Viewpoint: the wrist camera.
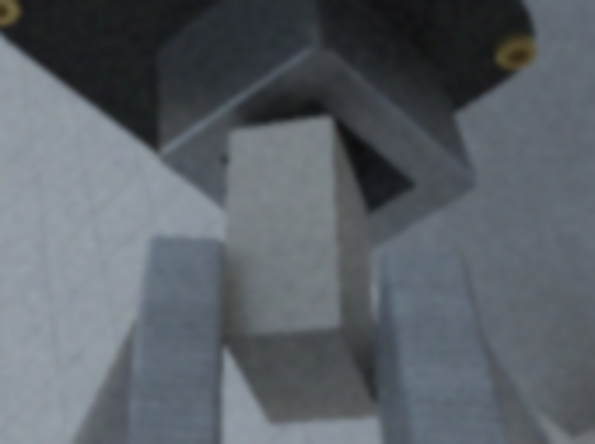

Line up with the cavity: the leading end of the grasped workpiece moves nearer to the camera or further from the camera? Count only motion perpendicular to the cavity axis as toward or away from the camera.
further

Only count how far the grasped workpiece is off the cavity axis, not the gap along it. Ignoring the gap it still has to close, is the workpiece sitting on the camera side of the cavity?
Yes

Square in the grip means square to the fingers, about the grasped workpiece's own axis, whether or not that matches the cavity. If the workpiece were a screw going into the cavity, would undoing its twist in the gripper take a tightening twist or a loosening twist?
It would take a tightening twist of 18 degrees.

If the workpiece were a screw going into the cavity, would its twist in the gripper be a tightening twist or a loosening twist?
It would be a loosening twist of 18 degrees.

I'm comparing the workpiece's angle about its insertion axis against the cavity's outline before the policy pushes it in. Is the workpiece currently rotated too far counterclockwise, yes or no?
No.

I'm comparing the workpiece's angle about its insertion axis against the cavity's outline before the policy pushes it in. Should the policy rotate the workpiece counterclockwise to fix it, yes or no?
Yes.

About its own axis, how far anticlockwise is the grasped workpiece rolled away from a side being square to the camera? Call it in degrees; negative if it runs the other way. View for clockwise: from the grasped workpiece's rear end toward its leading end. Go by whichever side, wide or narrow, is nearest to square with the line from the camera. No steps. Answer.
+15
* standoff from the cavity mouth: 2 mm
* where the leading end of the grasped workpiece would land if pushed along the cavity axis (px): [297, 155]

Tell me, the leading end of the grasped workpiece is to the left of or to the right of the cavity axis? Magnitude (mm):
2 mm left

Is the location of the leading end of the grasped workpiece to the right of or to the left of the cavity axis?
left
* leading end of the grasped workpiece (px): [299, 169]

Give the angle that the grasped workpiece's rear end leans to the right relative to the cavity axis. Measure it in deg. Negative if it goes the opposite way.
-7
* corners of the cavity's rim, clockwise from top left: [219, 159], [313, 96], [418, 185], [325, 241]
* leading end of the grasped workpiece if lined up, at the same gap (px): [322, 186]
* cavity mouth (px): [319, 172]

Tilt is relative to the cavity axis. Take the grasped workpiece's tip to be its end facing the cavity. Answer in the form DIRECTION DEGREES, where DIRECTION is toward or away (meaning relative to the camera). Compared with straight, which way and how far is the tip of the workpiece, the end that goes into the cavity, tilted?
toward 5
